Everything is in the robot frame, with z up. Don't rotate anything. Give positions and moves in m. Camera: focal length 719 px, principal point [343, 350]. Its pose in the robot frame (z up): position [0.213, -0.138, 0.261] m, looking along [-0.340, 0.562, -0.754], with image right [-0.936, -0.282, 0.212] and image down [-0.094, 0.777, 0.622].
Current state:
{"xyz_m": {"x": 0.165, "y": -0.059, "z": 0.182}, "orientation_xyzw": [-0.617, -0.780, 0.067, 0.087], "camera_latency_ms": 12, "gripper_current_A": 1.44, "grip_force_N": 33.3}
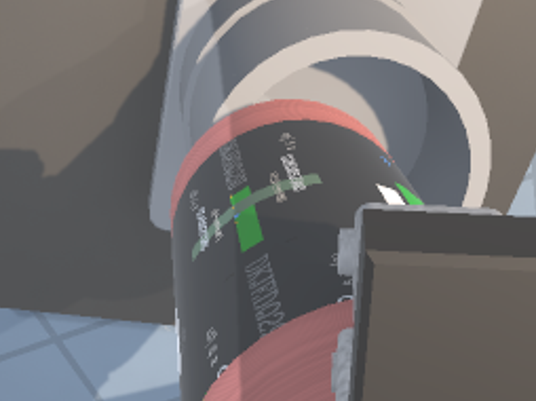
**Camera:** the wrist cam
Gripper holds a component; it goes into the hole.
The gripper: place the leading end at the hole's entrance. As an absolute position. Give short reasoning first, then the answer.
Now at {"x": 0.165, "y": -0.059, "z": 0.182}
Move by {"x": -0.016, "y": -0.009, "z": -0.002}
x: 0.165 - 0.016 = 0.149
y: -0.059 - 0.009 = -0.068
z: 0.182 - 0.002 = 0.180
So: {"x": 0.149, "y": -0.068, "z": 0.180}

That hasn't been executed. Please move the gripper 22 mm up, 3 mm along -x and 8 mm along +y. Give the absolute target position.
{"x": 0.162, "y": -0.051, "z": 0.204}
